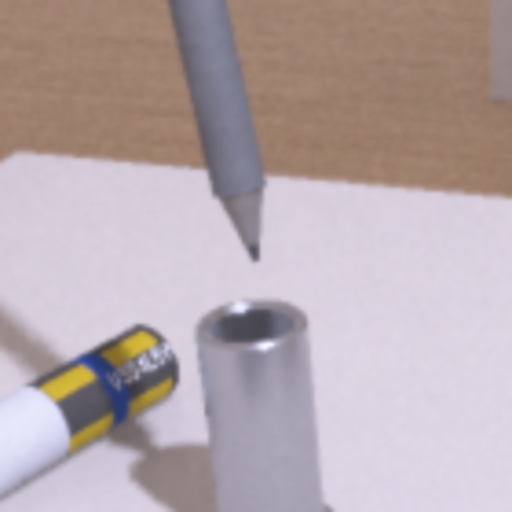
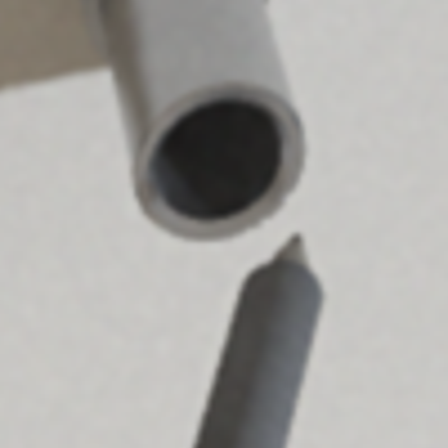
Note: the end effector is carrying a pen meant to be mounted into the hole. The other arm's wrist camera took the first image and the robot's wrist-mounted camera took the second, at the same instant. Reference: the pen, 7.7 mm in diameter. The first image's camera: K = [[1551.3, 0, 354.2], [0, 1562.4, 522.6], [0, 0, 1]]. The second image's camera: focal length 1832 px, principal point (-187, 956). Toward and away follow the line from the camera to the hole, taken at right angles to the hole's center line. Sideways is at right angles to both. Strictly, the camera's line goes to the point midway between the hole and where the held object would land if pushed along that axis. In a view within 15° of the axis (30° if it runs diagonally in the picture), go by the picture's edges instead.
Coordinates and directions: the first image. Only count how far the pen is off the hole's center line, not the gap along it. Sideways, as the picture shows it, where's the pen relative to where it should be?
Too far right

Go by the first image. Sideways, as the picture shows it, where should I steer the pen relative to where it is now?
Further left

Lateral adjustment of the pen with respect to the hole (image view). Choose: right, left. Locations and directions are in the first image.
Left

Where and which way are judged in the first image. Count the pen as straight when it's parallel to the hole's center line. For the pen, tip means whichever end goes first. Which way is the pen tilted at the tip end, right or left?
Right

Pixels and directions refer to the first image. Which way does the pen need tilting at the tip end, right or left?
Left

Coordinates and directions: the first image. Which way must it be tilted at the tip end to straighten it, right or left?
left

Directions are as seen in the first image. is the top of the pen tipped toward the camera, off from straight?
no

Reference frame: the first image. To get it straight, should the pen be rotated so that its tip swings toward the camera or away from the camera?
Away from the camera

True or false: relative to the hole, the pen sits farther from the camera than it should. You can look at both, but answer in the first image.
False

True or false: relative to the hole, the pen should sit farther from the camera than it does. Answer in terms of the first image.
True

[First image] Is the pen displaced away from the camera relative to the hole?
No
